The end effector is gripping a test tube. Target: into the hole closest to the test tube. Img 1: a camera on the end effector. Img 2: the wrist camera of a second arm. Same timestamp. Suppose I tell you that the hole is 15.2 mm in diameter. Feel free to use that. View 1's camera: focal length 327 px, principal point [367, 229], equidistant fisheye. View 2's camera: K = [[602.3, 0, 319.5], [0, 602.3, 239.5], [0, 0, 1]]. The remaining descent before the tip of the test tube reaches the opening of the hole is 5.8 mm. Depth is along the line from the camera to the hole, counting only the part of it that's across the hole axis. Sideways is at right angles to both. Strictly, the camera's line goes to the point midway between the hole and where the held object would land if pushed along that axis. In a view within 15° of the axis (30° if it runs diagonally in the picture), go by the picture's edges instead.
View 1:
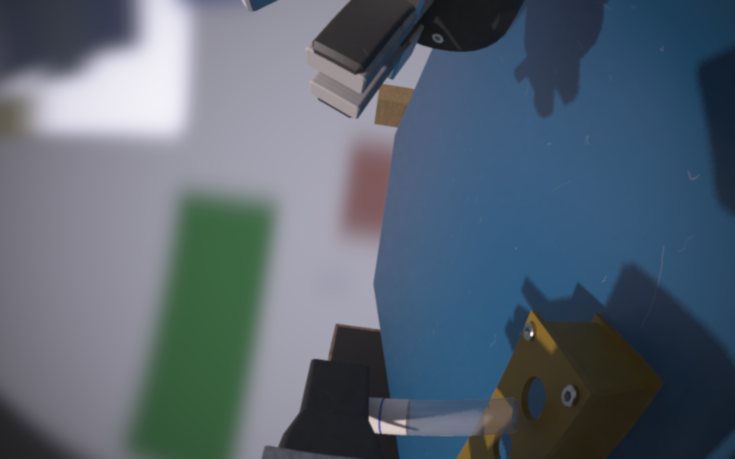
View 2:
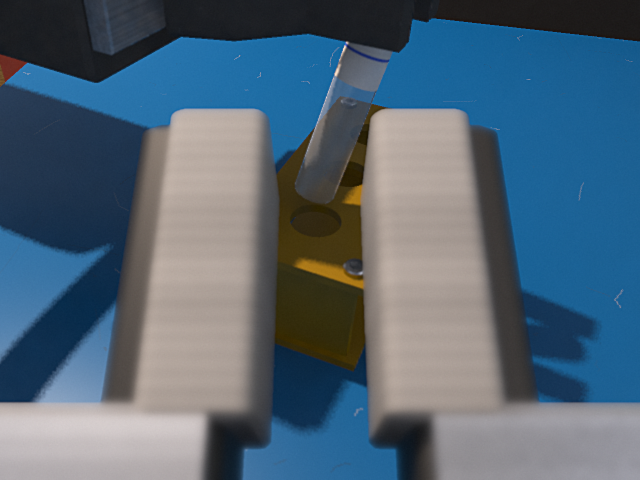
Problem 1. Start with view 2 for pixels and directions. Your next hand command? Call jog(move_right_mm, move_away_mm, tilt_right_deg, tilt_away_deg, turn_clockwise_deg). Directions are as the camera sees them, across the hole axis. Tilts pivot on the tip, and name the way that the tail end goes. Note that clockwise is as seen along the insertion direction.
jog(1.4, -5.2, -15, -11, 0)
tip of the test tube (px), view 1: [515, 415]
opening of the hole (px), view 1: [532, 398]
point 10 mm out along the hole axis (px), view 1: [506, 399]
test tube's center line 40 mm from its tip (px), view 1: [393, 416]
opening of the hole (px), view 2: [315, 220]
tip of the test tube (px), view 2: [313, 193]
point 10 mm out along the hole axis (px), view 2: [318, 192]
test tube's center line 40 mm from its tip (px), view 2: [362, 63]
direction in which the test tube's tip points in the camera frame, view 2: [-0.33, 0.81, 0.48]
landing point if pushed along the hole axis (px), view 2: [312, 209]
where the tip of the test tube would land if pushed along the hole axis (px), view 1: [530, 414]

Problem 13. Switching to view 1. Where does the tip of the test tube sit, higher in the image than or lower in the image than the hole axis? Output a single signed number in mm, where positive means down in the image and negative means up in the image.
5.2

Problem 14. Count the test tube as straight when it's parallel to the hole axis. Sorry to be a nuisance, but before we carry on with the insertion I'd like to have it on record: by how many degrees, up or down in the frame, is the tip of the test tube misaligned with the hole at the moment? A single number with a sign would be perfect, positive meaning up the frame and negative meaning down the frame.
+2°

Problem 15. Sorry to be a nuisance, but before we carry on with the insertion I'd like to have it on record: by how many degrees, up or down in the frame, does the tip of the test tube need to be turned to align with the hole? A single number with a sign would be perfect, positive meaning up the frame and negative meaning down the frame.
-2°
